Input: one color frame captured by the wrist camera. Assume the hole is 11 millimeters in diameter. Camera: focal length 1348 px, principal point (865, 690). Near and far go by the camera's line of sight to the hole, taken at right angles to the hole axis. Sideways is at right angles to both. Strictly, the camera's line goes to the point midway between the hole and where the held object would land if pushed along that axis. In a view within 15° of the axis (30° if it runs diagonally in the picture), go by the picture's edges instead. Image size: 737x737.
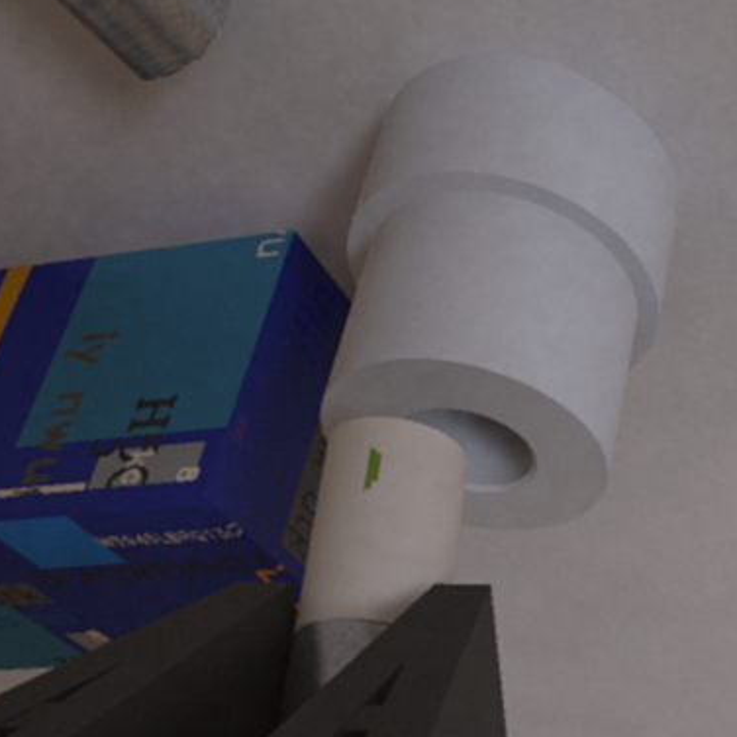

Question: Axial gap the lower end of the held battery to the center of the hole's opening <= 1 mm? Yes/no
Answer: No
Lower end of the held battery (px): (399, 449)
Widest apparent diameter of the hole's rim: 134 px
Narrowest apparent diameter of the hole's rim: 71 px
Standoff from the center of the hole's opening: 5.9 mm
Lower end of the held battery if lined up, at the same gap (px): (453, 509)
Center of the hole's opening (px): (467, 452)

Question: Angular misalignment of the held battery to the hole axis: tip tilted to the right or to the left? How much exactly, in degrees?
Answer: Left, 5 degrees
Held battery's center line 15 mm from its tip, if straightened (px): (355, 614)

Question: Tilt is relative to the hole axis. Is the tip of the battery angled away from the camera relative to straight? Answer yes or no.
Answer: no

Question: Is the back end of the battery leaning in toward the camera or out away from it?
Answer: away
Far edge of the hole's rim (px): (457, 485)
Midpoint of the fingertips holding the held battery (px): (377, 678)
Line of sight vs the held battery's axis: 60 degrees

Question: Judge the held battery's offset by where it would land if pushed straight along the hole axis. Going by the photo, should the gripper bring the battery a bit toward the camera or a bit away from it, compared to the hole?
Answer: A bit away from the camera, 6.6 mm.
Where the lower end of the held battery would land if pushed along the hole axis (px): (416, 390)
